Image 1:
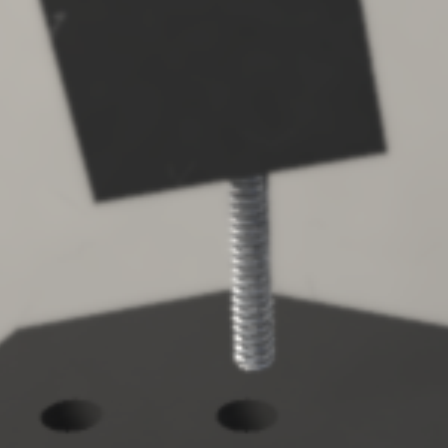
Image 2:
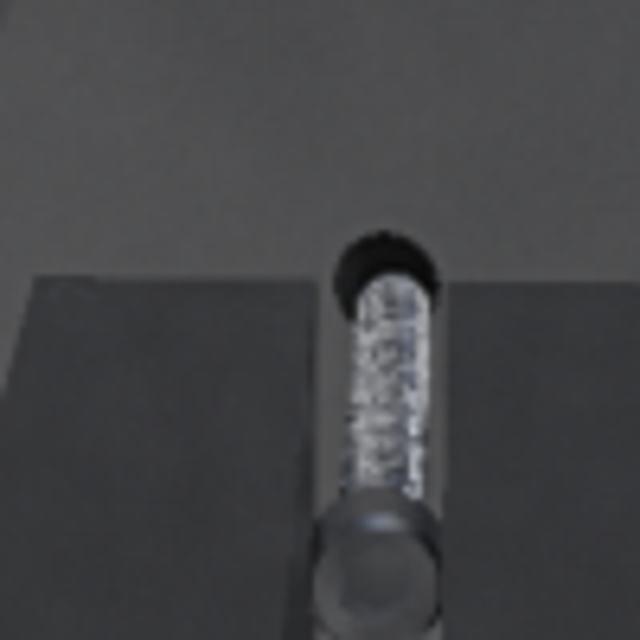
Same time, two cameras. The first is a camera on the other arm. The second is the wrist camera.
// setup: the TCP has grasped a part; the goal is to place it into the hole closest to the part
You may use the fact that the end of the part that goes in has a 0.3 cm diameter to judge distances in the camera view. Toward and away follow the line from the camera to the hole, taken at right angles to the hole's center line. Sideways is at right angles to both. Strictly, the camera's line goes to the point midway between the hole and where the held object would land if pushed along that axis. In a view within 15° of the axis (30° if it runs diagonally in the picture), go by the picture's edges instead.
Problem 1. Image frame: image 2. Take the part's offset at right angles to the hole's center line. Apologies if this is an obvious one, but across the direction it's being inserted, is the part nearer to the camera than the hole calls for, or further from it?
nearer

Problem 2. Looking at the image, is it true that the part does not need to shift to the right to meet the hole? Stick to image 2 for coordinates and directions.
Yes

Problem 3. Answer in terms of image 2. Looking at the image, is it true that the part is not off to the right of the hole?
No

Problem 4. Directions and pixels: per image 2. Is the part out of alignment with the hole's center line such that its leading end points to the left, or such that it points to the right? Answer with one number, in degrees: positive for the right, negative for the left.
-6

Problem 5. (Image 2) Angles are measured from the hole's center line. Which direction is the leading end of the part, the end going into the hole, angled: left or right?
left
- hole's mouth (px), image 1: x=246, y=415
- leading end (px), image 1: x=254, y=360
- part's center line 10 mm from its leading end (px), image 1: x=250, y=239
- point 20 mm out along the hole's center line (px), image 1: x=245, y=162
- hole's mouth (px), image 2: x=386, y=285
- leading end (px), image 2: x=393, y=309
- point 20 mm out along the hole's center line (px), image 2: x=316, y=453
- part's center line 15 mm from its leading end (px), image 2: x=384, y=450
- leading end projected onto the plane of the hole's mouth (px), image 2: x=408, y=272
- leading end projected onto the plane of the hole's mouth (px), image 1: x=254, y=422

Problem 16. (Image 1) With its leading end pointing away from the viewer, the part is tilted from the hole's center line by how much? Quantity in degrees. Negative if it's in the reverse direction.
6
